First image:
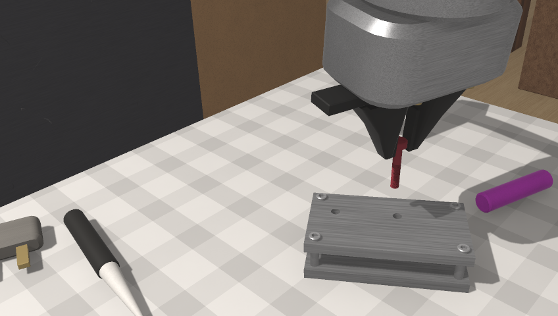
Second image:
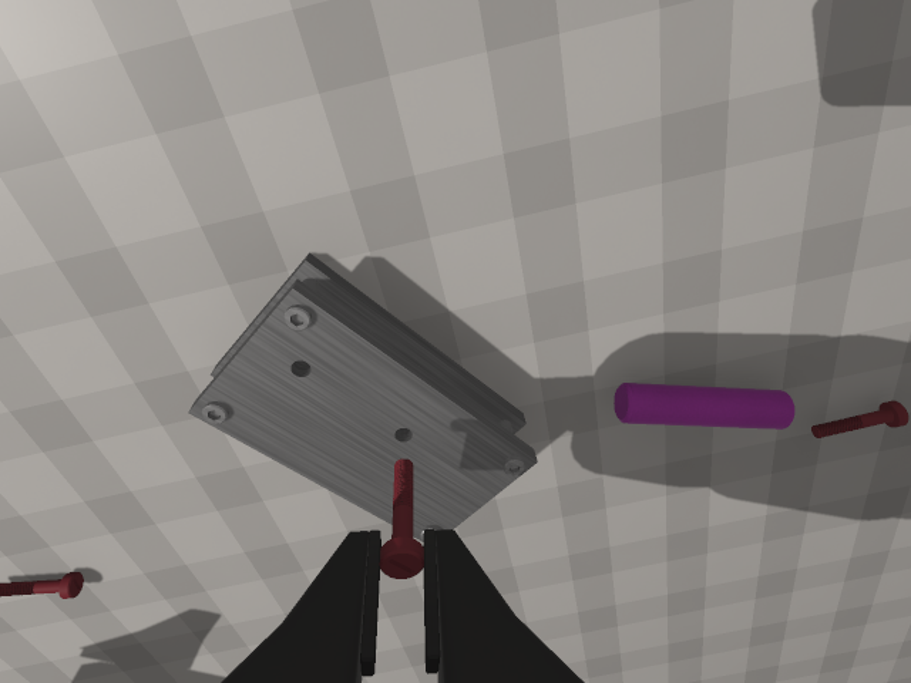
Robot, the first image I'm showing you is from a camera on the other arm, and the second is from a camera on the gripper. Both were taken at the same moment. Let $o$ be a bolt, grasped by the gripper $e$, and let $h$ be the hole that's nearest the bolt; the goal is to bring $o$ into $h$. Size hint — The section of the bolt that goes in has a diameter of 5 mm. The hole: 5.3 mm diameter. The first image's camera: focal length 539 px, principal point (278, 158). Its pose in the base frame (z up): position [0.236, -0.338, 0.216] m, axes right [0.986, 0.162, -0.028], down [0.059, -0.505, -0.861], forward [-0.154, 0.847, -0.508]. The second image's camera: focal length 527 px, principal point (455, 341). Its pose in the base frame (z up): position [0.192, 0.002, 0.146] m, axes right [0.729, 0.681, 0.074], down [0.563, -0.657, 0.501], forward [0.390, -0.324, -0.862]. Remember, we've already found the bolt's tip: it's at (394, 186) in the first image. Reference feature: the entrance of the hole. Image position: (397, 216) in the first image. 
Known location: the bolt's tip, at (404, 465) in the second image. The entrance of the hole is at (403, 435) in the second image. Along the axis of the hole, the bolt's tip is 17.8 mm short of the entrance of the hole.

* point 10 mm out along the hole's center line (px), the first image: (398, 202)
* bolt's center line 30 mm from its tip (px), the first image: (398, 140)
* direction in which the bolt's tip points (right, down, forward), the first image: [0.03, 0.86, 0.51]
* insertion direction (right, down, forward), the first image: [0.03, 0.86, 0.51]
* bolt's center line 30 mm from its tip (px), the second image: (401, 564)
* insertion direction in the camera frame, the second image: [-0.07, -0.50, 0.86]
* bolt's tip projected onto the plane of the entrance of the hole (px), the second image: (404, 421)
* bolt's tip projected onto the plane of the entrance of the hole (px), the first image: (392, 211)
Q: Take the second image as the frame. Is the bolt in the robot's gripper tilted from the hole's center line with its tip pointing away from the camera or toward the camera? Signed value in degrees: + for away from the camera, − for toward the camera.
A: -0.1
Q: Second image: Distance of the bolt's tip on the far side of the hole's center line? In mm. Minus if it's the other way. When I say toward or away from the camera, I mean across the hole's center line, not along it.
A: -4.9
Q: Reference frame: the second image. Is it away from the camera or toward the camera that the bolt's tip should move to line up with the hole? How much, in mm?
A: away, 4.9 mm
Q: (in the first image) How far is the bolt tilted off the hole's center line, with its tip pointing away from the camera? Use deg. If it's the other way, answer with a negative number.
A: 0.2
